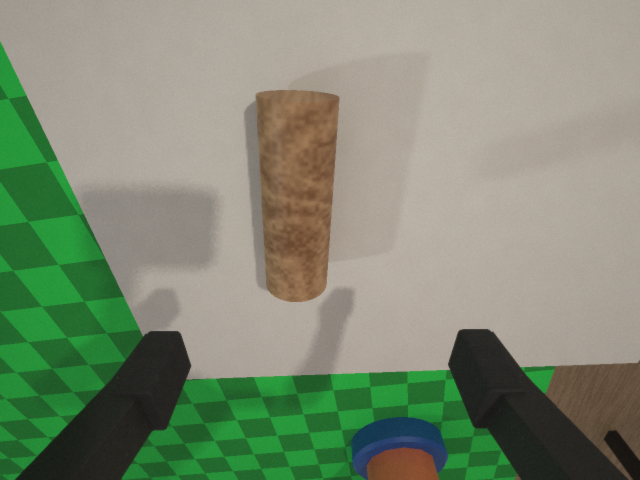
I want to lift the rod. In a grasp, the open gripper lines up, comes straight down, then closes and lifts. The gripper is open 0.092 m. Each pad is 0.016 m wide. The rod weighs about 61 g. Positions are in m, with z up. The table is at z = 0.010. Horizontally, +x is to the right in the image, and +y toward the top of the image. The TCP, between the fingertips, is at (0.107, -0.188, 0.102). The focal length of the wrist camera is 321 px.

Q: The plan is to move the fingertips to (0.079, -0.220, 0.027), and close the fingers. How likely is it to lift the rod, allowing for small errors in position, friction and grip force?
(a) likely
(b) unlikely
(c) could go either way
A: a

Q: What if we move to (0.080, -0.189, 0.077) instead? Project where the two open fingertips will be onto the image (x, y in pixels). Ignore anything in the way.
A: (145, 300) and (366, 299)

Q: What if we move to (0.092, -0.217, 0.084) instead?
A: (183, 359) and (390, 358)

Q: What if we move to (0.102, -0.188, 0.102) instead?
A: (175, 349) and (440, 347)

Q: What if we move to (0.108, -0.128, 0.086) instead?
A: (167, 163) and (481, 162)

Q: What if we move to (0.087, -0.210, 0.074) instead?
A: (176, 331) and (377, 330)

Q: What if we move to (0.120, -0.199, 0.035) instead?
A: (259, 263) and (428, 262)

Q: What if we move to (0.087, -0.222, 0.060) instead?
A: (192, 327) and (370, 326)

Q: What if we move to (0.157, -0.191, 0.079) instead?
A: (330, 306) and (552, 305)
